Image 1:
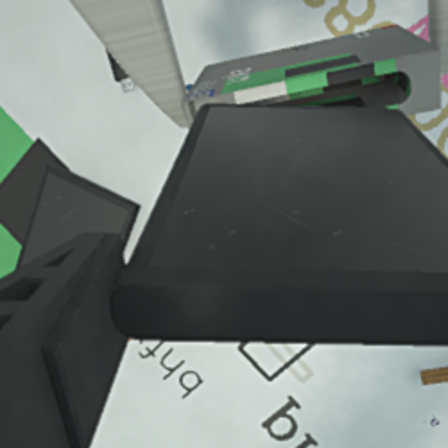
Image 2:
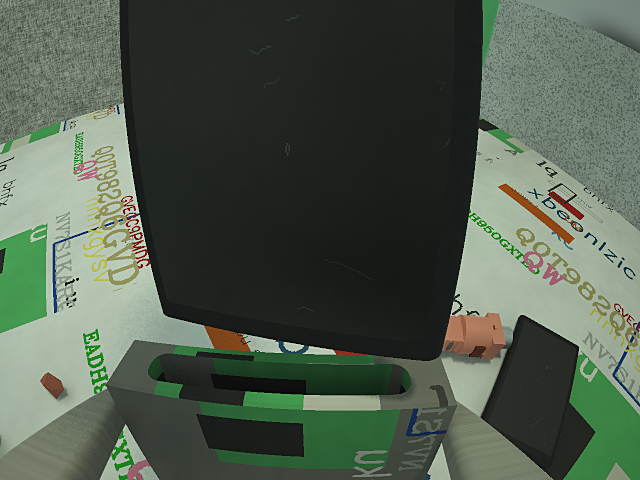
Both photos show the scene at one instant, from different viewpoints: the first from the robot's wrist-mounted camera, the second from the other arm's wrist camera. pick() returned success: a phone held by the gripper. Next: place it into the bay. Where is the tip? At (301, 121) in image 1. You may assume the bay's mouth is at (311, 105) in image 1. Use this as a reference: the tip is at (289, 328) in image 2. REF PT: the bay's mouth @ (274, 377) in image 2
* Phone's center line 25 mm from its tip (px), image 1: (306, 143)
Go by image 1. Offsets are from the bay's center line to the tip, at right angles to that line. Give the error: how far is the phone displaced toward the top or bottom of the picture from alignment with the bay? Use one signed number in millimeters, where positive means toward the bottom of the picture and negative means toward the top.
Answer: +1 mm
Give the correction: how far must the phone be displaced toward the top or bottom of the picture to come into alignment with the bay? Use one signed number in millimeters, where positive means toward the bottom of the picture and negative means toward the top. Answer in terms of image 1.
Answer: -1 mm
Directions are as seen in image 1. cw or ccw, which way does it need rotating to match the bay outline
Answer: ccw
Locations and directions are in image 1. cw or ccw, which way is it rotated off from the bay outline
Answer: cw
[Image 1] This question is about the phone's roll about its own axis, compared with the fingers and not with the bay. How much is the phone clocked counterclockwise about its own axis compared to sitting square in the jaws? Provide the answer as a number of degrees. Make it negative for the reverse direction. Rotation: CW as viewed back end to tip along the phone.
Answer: -2
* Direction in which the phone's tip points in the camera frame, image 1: [-0.01, -0.53, 0.85]
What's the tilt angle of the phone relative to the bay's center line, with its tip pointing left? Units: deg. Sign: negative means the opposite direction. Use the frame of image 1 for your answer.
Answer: 1
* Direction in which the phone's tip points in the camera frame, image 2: [0.01, 0.91, 0.41]
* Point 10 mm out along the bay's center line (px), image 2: (271, 346)
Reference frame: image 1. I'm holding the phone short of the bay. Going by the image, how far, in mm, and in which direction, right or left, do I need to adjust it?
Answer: 4 mm, right
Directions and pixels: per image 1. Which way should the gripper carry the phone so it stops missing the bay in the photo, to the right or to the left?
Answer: It should carry it to the right.
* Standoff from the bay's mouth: 15 mm
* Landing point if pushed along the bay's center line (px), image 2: (291, 376)
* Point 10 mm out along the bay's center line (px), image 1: (313, 113)
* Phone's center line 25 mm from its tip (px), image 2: (282, 221)
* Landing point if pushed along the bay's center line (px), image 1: (299, 109)
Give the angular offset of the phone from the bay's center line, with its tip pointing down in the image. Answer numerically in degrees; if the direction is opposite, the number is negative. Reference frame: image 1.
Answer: 1
